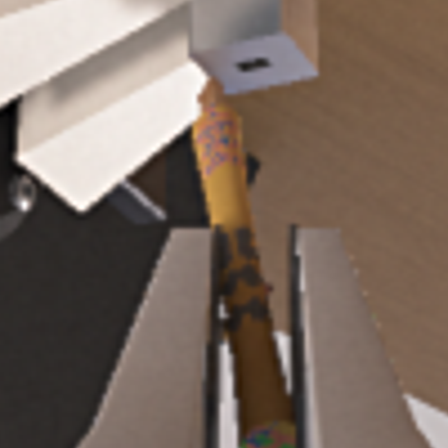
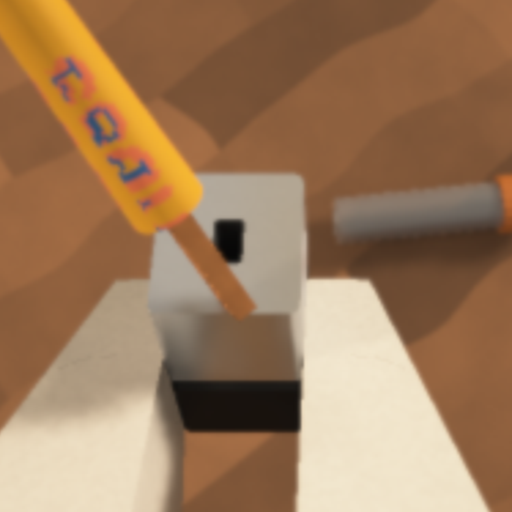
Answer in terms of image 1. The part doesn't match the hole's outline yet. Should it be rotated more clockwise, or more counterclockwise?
It should be rotated more clockwise.
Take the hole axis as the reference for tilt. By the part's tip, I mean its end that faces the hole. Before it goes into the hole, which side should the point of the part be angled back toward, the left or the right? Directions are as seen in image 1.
It should be angled back toward the right.
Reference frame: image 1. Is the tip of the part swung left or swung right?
It's swung left.
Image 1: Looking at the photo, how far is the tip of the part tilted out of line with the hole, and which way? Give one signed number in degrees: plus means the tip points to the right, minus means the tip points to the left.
-5°
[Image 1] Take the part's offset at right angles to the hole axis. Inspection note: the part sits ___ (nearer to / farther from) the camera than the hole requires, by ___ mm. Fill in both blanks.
Farther from, 4.1 mm
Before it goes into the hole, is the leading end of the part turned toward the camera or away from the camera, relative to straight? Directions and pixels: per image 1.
away
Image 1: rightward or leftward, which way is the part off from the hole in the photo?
leftward
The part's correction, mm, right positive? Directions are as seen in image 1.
5.8 mm
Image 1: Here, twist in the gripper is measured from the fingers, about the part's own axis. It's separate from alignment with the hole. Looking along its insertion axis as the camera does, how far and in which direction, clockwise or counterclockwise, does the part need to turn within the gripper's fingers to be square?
It needs to turn 30° counterclockwise in the fingers.
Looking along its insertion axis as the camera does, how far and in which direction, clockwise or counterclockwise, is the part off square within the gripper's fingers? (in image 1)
It's 30° clockwise off square in the fingers.
